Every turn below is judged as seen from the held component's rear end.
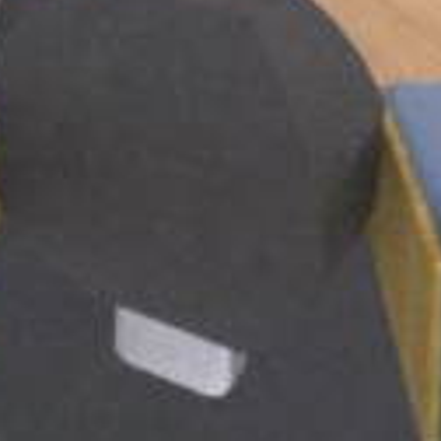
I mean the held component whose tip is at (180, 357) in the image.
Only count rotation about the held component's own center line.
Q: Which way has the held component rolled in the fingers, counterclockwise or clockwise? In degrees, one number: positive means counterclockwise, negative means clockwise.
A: -27
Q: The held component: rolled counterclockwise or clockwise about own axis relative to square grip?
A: clockwise
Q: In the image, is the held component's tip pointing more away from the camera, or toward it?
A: away
